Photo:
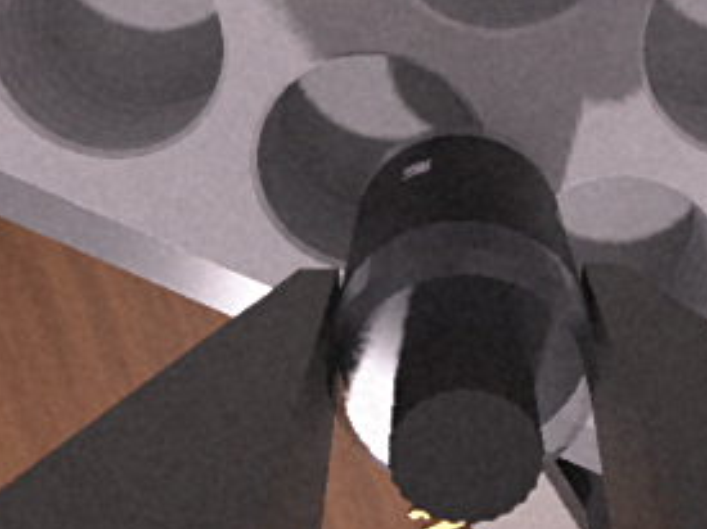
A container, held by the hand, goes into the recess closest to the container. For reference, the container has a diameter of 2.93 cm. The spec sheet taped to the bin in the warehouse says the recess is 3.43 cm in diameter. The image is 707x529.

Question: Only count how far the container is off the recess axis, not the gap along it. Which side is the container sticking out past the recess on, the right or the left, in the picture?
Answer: right
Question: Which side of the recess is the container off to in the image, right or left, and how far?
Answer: Right, 14 mm
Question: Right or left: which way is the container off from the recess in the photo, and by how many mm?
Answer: Right, 14 mm
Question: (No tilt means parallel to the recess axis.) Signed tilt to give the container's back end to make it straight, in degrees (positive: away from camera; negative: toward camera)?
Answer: +2°
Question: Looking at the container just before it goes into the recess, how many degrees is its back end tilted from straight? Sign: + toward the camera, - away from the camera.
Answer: +2°
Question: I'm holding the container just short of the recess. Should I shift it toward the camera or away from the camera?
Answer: I should shift it toward the camera.
